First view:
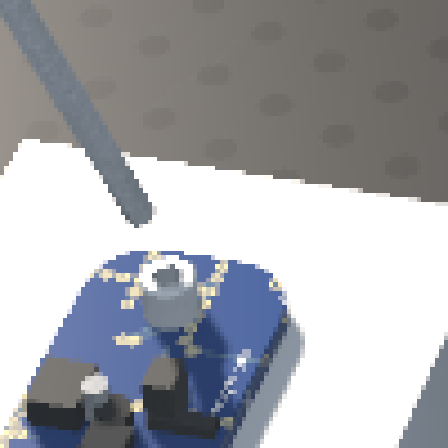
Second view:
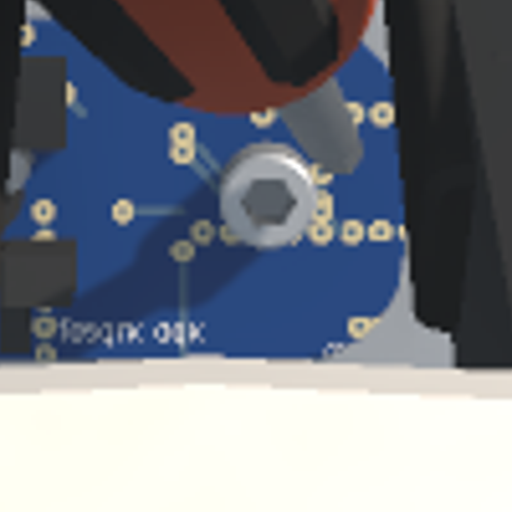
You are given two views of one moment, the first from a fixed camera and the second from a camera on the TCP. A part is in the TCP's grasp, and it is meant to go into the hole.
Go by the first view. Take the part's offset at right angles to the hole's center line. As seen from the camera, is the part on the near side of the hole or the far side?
far
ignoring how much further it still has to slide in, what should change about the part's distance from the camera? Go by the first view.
make it closer
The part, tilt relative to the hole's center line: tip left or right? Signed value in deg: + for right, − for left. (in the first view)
18
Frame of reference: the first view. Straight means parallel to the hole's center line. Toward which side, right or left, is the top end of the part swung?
left
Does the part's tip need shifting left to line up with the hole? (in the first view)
no
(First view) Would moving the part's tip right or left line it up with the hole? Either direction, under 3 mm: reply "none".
none
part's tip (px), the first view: (142, 217)
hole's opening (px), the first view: (167, 275)
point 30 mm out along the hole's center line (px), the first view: (143, 100)
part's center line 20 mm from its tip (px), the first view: (79, 113)
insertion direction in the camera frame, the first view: [0.07, 0.82, 0.56]
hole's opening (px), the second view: (268, 202)
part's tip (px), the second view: (338, 151)
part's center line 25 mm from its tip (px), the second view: (312, 107)
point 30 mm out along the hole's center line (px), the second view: (281, 289)
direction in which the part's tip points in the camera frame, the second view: [0.13, 0.16, 0.98]
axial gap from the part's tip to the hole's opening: 4.7 mm
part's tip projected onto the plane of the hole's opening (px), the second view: (334, 141)
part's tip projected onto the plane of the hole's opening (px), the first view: (146, 244)
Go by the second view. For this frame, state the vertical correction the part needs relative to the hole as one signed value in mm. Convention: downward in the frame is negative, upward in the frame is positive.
-4.9 mm
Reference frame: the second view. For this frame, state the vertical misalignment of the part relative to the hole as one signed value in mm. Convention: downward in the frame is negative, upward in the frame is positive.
+4.9 mm
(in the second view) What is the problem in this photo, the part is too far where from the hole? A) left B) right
B
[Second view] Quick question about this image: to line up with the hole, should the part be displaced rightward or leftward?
It should be displaced leftward.
